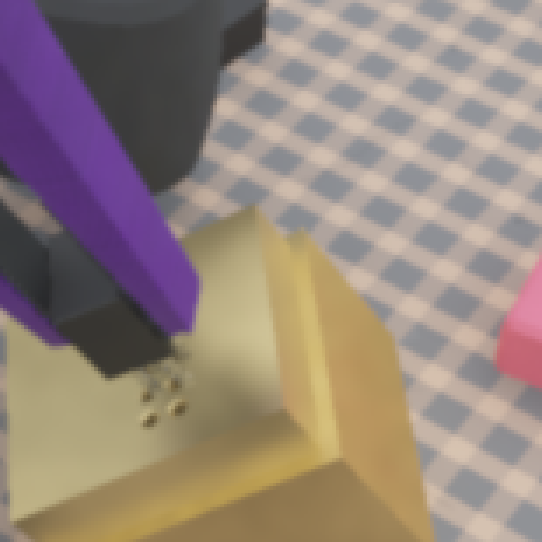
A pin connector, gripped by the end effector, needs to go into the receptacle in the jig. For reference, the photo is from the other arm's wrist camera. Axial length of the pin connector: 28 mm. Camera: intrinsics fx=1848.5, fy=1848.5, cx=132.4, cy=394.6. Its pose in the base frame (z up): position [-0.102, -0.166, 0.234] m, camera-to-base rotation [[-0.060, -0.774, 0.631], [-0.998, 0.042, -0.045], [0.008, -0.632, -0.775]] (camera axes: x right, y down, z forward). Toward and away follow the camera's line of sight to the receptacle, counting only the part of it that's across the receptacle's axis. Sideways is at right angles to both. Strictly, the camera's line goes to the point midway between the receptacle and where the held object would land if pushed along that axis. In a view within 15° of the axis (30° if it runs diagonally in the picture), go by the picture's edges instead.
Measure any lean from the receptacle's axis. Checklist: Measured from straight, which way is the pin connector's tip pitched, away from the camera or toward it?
The tip is pitched 5° away from the camera.
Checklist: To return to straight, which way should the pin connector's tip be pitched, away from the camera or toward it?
The tip should be pitched 5° toward the camera.
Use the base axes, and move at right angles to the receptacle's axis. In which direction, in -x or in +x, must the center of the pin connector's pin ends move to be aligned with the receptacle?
-x
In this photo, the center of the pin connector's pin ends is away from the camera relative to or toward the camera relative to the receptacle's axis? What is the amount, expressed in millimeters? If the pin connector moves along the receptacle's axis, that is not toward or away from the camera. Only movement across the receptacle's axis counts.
2.0 mm away
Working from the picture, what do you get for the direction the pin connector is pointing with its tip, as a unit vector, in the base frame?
[0.08, -0.48, -0.87]
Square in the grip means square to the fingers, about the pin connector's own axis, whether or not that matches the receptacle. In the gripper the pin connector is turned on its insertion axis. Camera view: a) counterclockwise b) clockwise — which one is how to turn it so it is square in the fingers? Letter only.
b
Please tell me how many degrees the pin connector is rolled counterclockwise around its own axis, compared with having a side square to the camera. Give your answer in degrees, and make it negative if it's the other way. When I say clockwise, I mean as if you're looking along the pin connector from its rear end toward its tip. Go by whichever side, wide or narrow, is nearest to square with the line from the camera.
-29
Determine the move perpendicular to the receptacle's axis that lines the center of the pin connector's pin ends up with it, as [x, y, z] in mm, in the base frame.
[-3.6, 2.1, -1.3]
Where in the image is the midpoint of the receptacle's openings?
(161,387)
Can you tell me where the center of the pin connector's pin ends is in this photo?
(170,361)
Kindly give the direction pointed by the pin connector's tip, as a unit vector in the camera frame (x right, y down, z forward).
[0.47, 0.47, 0.75]
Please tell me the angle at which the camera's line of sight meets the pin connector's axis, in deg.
42
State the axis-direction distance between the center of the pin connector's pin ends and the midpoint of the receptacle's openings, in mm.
0.8
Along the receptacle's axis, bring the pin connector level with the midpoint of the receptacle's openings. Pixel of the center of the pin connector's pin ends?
(173,364)
